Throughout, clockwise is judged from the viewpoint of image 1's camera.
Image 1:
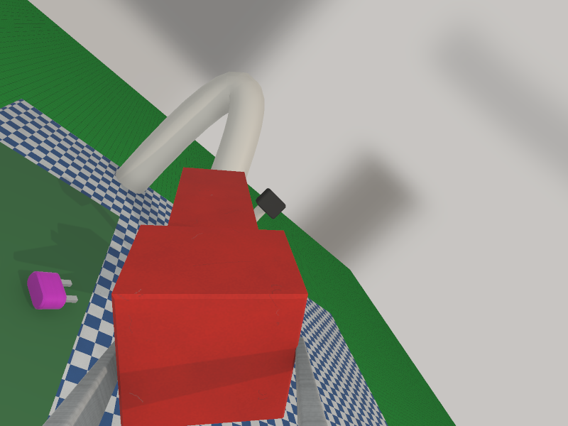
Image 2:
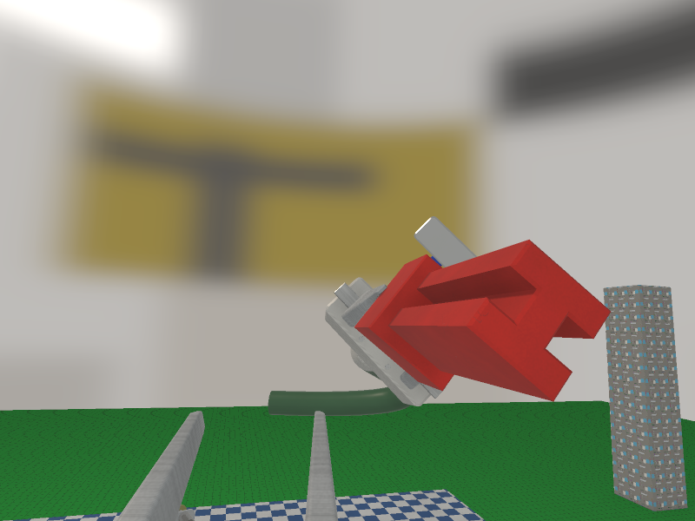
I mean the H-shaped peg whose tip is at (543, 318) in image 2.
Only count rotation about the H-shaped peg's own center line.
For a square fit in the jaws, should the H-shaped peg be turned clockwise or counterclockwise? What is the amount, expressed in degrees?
Counterclockwise, 7°
